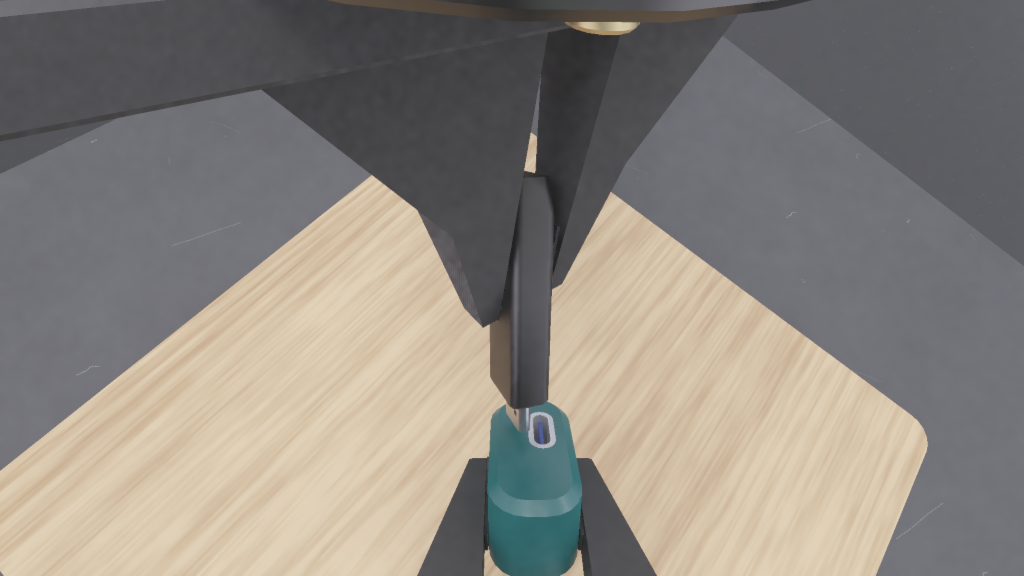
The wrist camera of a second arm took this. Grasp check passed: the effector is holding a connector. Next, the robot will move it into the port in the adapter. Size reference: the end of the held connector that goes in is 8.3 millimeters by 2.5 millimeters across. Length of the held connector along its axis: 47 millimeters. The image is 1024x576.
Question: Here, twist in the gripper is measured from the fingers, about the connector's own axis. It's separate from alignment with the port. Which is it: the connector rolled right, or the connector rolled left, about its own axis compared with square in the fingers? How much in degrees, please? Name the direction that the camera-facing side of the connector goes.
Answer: Left, 16 deg
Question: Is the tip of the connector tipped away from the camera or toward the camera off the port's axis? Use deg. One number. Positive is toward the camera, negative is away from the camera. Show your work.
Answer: Tip at (517, 421)
30 mm back along its center line: (519, 274)
If it were straight, that would be at (519, 277)
The difference has a component of 2.7 px away from the camera
At about 2.0 px/mm, that's 2.7 / 2.0 = 1.4 mm
Its rear end leans asin(1.4 / 30) = 3° that way, so its tip points toward the camera
=> 3
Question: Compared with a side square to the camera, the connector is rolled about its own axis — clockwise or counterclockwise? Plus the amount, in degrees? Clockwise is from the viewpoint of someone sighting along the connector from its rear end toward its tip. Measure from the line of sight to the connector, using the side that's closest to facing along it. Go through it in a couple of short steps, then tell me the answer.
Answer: Across its tip, its midline runs from (511, 422) to (523, 419)
Square to the camera, that would run from (511, 420) to (524, 421)
So it's rolled about 23° counterclockwise
=> Counterclockwise, 23 deg
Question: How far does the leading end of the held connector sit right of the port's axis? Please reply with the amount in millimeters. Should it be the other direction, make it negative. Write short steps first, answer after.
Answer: Tip at (517, 421), port at (541, 429)
Gap along the axis ≈ 2.0 mm
Pushed straight in, it lands at (517, 429)
Its miss has a component of 23.6 px left
Scale that way ≈ 5.08 px/mm
Offset = 23.6 / 5.08 = 4.6 mm
=> -4.6
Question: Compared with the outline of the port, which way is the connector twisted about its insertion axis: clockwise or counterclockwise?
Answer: It's twisted counterclockwise.
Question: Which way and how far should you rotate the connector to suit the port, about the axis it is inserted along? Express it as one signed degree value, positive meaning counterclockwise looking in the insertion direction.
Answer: -21°
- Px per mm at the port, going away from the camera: 3.3
